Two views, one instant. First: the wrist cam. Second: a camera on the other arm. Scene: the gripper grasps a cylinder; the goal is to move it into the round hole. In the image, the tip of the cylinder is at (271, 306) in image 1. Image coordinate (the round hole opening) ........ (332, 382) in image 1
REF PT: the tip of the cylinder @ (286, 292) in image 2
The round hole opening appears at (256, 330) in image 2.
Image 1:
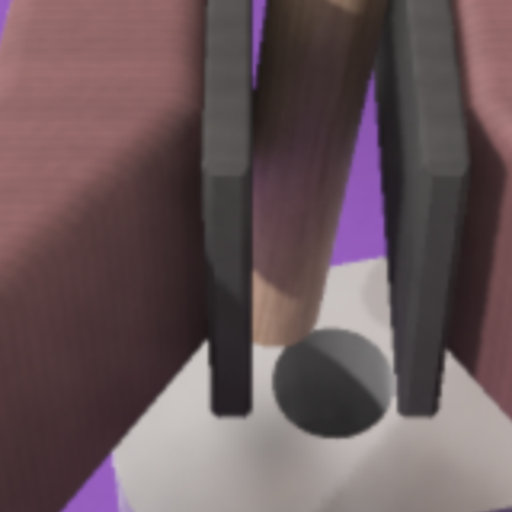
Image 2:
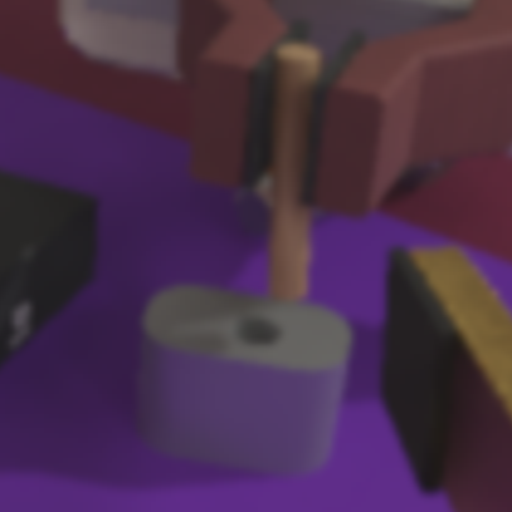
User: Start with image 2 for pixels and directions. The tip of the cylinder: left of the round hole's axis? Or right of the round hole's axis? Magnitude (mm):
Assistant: Right, 4.7 mm

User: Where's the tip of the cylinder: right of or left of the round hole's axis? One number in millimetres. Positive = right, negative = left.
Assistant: 4.7

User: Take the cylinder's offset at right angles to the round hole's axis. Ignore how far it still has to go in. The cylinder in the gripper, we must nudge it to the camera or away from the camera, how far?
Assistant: Away from the camera, 1.7 mm.

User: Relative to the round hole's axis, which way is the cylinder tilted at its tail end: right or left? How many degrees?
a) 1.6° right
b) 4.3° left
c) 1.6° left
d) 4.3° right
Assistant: b

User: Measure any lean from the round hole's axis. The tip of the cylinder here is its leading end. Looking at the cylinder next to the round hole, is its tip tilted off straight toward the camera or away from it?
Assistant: Its tip is tilted off toward the camera.

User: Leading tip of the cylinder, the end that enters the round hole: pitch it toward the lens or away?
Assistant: Away
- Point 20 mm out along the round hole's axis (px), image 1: (341, 238)
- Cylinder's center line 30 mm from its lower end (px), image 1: (315, 61)
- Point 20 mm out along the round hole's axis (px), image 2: (268, 237)
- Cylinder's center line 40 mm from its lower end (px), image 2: (296, 81)
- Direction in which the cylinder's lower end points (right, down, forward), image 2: [0.03, 0.89, 0.45]
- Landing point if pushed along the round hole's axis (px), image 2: (279, 339)
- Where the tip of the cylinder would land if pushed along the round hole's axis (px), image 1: (271, 376)

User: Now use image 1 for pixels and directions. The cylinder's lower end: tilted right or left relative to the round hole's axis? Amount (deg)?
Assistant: Left, 5.0°

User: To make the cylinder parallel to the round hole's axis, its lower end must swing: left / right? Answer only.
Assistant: Right
